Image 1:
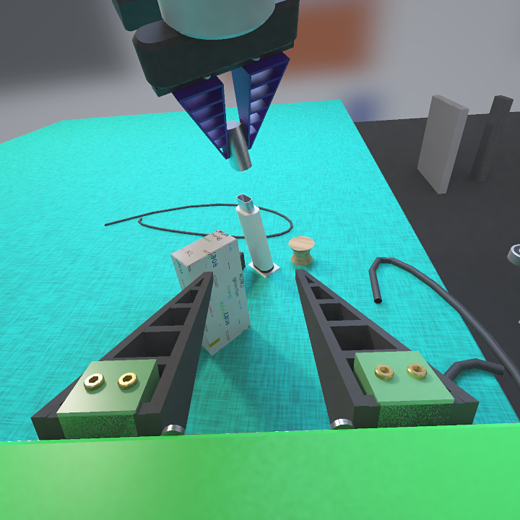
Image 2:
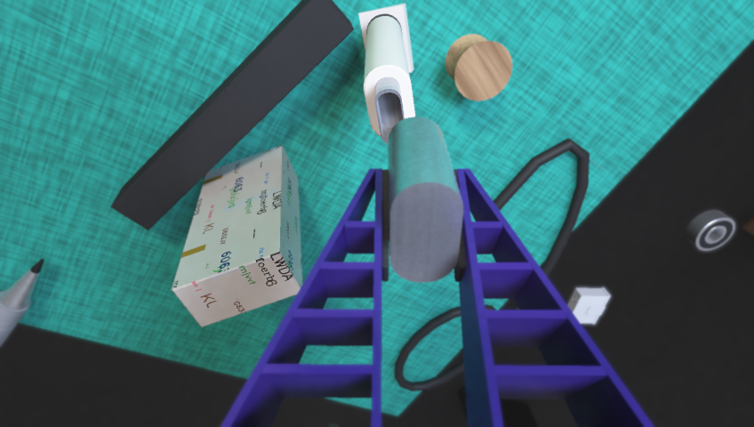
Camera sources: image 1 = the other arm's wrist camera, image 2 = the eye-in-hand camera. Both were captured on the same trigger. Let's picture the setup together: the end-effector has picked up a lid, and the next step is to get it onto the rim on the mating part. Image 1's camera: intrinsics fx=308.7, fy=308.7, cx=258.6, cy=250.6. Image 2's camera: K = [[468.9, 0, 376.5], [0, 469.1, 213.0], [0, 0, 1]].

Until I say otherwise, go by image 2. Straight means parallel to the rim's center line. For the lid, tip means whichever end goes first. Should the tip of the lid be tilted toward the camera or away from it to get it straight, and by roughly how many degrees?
Toward the camera, 2°
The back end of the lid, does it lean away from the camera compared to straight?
No
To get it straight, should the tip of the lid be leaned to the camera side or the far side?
Lean it 2° to the camera side.
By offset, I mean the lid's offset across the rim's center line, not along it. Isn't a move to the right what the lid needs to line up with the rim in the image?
No
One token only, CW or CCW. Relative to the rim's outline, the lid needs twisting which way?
CCW
